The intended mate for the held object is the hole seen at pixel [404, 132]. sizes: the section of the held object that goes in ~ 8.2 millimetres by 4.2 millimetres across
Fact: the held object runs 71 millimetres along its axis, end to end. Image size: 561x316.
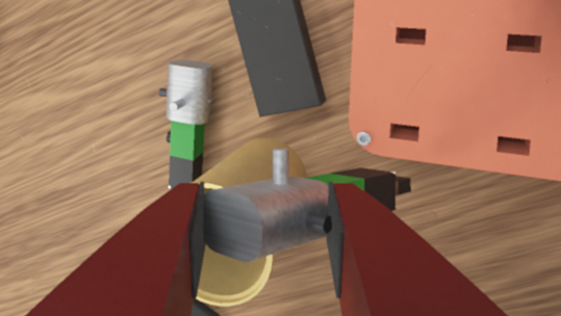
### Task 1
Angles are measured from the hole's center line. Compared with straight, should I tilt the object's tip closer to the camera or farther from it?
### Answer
Closer to the camera.
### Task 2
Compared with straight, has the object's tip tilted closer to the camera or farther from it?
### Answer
Farther from the camera.
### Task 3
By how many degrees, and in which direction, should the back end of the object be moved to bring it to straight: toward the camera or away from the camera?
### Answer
6°, away from the camera
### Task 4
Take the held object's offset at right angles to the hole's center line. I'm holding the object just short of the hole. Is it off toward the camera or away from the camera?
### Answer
It's off away from the camera.
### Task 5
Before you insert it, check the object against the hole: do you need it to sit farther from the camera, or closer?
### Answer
Closer
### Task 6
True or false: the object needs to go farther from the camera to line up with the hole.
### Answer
False
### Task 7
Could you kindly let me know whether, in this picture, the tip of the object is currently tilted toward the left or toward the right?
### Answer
The tip is tilted toward the right.
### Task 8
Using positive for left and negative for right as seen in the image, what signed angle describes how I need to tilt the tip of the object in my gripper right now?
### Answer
27°
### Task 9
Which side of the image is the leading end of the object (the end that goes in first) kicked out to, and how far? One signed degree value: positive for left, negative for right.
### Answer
-27°
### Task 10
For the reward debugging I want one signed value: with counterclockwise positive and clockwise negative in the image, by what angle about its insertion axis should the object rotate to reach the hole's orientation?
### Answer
-8°
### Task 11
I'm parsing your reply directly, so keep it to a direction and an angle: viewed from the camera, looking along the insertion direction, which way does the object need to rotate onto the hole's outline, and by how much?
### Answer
clockwise 8°
